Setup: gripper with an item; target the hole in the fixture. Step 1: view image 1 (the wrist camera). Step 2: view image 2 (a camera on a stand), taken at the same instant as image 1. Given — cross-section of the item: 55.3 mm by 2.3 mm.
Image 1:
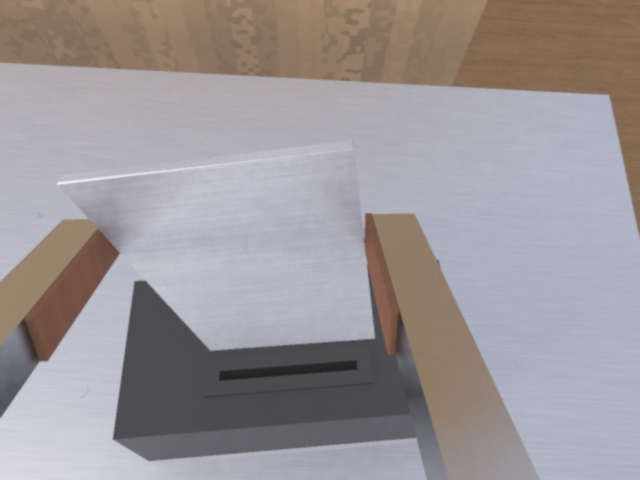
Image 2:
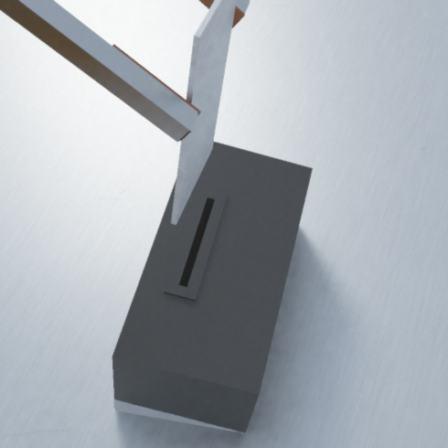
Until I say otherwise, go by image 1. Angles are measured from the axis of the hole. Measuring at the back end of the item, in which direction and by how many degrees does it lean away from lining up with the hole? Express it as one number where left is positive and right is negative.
+8°

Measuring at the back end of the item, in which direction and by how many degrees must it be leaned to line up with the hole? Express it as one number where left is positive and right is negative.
-8°

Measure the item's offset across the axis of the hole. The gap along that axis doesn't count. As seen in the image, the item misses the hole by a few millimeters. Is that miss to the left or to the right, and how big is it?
To the right, 2 mm

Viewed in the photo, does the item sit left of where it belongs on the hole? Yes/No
No

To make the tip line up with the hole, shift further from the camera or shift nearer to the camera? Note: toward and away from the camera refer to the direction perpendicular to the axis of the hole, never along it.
Further

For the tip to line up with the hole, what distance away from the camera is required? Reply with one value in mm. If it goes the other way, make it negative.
5

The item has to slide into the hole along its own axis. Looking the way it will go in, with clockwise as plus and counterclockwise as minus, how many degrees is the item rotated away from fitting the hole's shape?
+3°

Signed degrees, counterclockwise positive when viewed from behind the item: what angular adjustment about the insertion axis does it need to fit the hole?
+3
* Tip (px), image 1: (291, 341)
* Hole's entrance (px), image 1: (288, 370)
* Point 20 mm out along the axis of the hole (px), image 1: (286, 353)
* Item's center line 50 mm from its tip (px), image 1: (254, 268)
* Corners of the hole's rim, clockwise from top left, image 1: (219, 371), (356, 360), (357, 369), (219, 381)
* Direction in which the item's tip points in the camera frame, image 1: [0.14, 0.54, 0.83]
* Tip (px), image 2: (192, 184)
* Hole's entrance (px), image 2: (197, 240)
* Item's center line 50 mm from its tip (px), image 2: (206, 91)
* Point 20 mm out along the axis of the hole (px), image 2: (200, 216)
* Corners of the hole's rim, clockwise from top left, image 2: (207, 197), (215, 199), (187, 287), (178, 285)
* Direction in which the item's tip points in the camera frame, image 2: [-0.19, 0.59, 0.78]
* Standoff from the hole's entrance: 44 mm
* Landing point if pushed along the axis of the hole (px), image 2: (186, 241)
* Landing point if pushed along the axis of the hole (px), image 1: (295, 382)

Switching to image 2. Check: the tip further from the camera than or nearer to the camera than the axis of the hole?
Nearer

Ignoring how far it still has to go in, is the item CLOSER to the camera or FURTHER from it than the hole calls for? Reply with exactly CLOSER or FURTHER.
CLOSER

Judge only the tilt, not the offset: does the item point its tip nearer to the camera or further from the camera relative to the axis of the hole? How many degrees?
Nearer, 8 deg

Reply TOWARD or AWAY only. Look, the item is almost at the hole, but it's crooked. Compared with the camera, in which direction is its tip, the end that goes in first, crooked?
TOWARD
